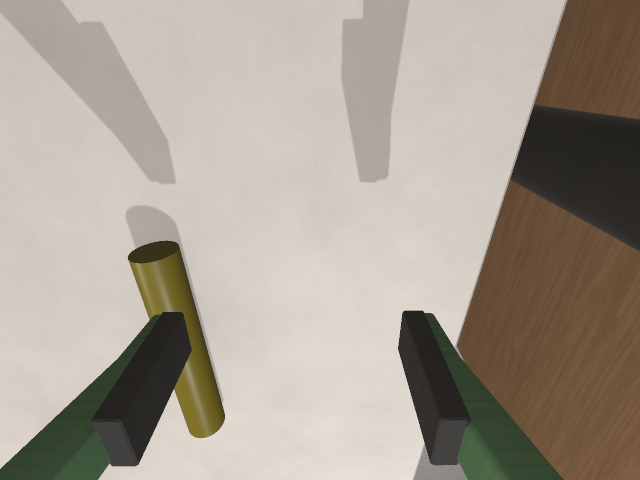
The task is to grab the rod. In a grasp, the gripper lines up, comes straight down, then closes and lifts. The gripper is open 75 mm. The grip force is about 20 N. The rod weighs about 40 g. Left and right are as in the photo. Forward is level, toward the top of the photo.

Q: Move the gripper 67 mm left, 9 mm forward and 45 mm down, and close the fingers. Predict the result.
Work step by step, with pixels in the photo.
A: Open fingertips: (75, 249) and (236, 248)
Their height above the table: 9 mm
Way in: clear.
The fingers overlap it by 13 mm from their tips.
Width at the pads: 21 mm
Once gripped, the pads press on it head-on.
Weight: about 40 g
Center of mass: (184, 348), 57 mm horizontally from the middle of where it's gripped
The pads can hold that.
Answer: It's held firmly, and lifts cleanly.
